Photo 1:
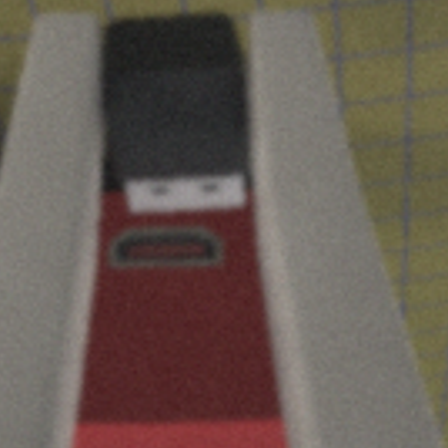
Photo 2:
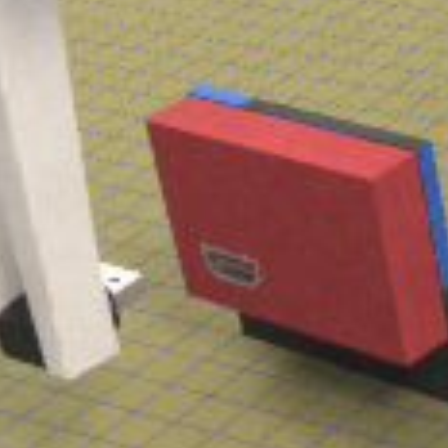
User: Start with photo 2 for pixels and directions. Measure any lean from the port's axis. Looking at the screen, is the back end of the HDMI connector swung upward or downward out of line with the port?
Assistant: downward
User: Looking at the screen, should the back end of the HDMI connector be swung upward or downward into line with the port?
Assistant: upward
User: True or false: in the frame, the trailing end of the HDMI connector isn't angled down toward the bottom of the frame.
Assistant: False
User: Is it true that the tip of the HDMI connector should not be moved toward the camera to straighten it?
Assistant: No
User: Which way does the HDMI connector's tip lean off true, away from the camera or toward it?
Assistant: Away
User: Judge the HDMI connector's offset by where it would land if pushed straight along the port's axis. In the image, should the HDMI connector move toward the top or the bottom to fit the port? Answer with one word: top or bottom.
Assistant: bottom
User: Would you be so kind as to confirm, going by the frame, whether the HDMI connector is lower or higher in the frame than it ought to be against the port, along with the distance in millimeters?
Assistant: Higher, 9.7 mm
